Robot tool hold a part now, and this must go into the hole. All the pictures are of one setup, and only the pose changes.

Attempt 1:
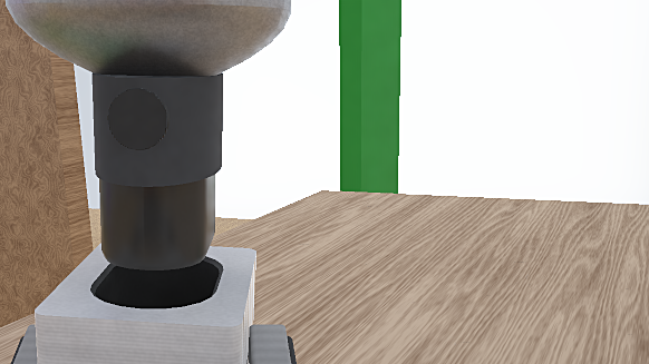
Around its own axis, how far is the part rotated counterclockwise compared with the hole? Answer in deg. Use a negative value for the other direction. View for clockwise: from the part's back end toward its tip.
0
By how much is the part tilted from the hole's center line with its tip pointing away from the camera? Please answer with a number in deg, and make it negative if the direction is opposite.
0
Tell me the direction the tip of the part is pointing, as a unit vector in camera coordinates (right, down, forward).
[-0.02, 0.95, 0.31]

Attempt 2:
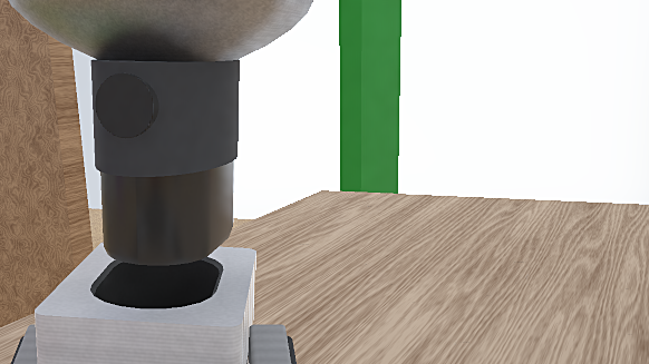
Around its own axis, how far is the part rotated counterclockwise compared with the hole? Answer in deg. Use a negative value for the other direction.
-11
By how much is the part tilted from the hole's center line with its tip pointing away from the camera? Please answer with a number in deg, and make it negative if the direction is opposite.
0
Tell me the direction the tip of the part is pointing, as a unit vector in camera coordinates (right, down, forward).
[-0.01, 0.95, 0.31]

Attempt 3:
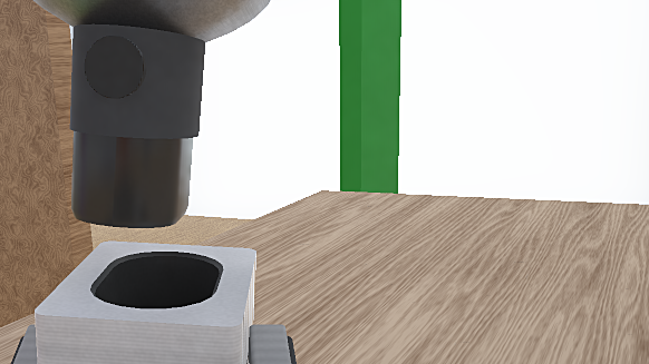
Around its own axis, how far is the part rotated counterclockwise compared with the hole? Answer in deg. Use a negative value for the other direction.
0
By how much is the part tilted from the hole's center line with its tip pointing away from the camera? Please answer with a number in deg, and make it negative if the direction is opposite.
-4
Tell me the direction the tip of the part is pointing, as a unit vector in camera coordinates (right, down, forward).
[-0.08, 0.97, 0.24]

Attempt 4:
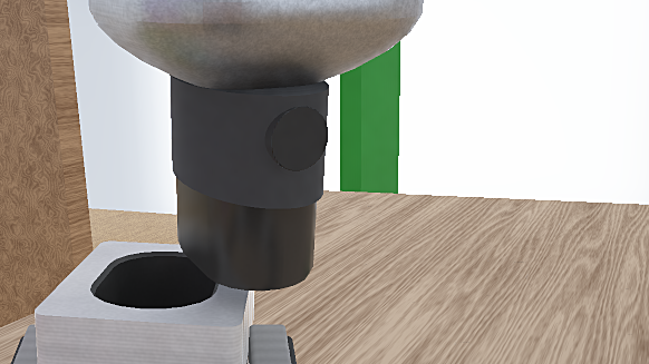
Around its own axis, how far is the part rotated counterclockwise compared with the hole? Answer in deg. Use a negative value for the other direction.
29
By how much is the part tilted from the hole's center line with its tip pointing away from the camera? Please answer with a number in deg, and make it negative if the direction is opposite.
5
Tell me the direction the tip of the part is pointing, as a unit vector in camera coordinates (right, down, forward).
[0.01, 0.92, 0.40]

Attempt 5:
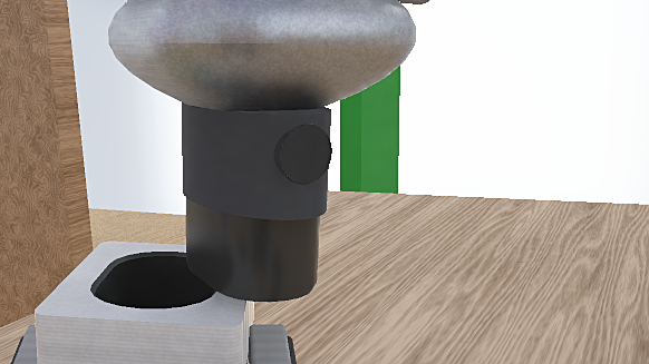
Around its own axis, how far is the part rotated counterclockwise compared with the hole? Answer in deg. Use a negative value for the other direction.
30
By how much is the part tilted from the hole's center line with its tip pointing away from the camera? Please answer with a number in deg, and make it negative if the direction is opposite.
-1
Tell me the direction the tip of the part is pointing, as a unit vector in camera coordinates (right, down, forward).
[0.00, 0.95, 0.31]
